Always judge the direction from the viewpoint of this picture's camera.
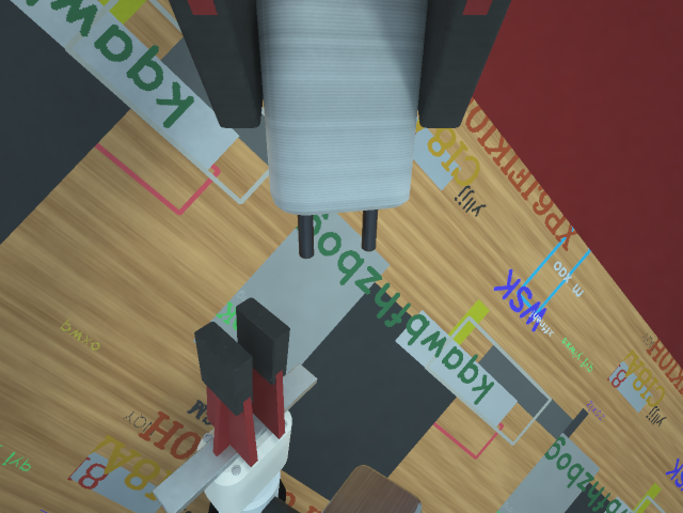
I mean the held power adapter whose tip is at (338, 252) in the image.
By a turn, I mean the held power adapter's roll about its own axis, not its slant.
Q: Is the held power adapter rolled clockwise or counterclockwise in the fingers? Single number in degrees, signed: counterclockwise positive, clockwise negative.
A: 16
